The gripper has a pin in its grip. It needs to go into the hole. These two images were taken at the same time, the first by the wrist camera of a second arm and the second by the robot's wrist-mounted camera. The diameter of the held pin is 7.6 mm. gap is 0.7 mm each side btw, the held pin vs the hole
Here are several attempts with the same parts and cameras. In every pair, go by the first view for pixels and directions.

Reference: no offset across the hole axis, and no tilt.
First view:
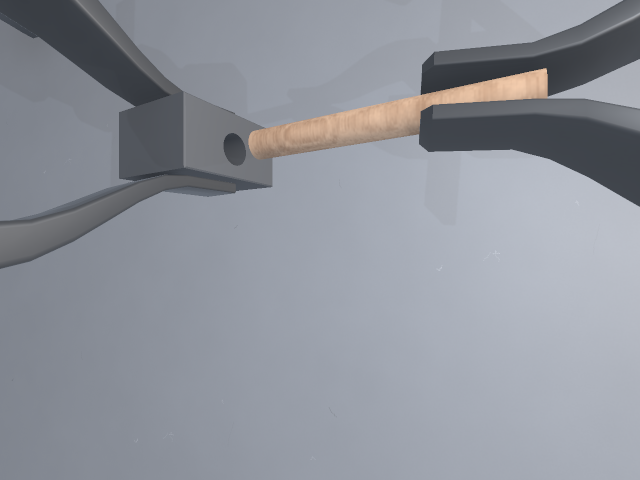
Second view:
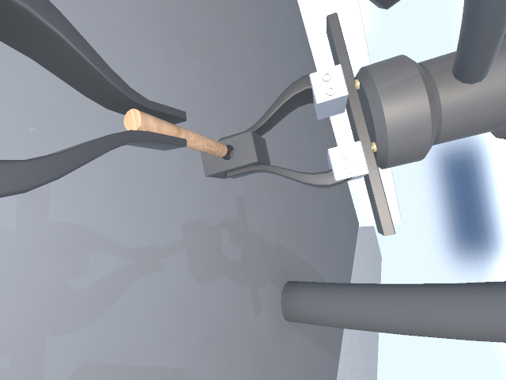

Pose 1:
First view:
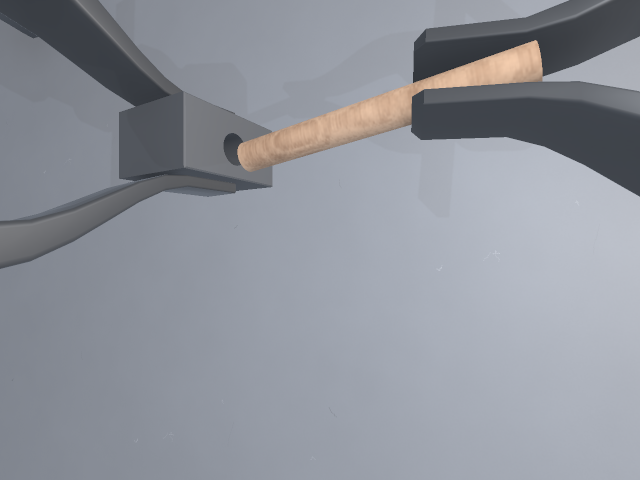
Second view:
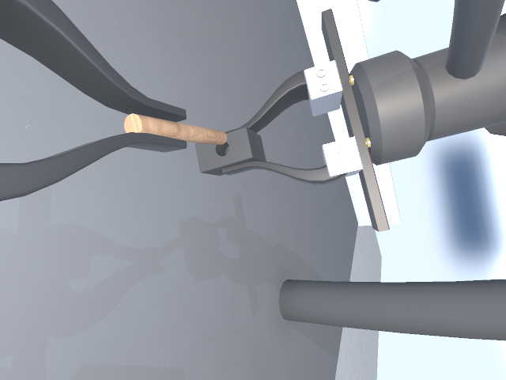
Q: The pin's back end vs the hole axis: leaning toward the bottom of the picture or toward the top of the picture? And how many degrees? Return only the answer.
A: Up, 7°
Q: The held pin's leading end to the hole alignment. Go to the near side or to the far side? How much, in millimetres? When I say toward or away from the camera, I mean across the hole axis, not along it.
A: Far side, 5 mm
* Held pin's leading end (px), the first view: (247, 157)
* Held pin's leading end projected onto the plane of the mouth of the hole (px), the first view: (226, 160)
